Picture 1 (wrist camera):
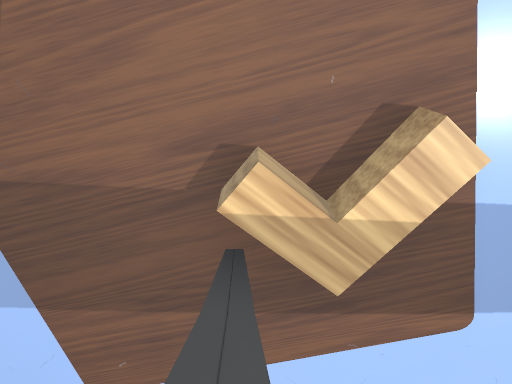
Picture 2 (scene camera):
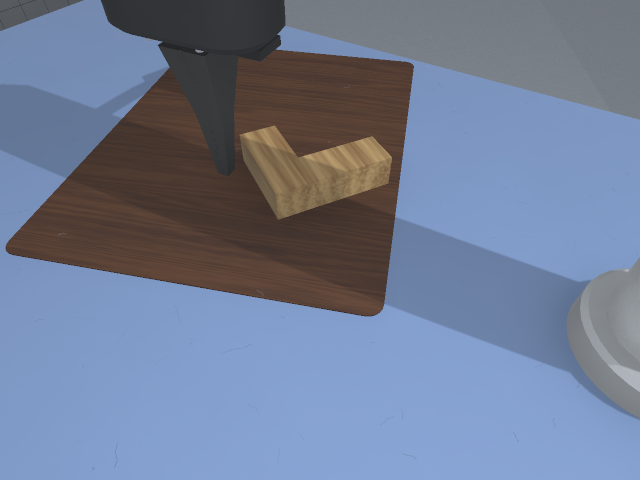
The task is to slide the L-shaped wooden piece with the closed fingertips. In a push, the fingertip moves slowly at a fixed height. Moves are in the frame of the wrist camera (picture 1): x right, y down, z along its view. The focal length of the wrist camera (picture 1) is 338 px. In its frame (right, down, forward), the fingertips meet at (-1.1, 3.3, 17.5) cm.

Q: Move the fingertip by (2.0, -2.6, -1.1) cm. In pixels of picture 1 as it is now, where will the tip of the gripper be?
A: (275, 204)

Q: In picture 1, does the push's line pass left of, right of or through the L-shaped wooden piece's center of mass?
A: Left of it

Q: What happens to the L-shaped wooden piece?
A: It slides, and turns clockwise by about 15° (seen from above).
